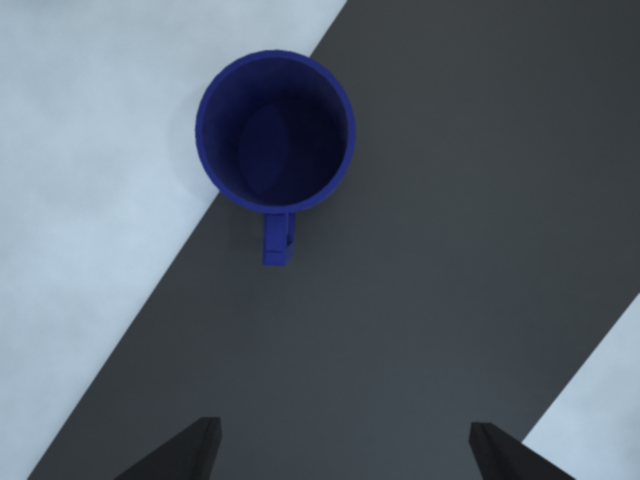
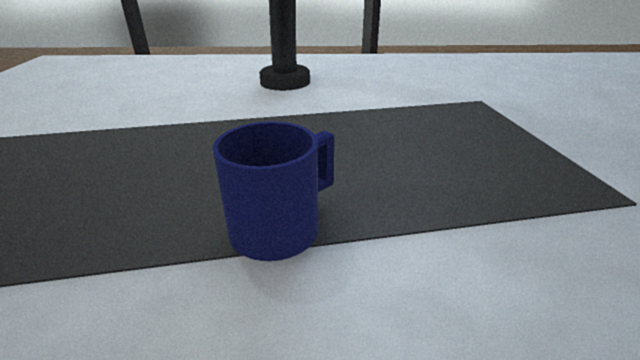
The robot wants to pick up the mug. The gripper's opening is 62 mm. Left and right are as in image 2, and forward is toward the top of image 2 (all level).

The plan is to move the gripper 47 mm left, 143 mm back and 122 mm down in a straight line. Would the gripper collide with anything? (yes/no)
yes
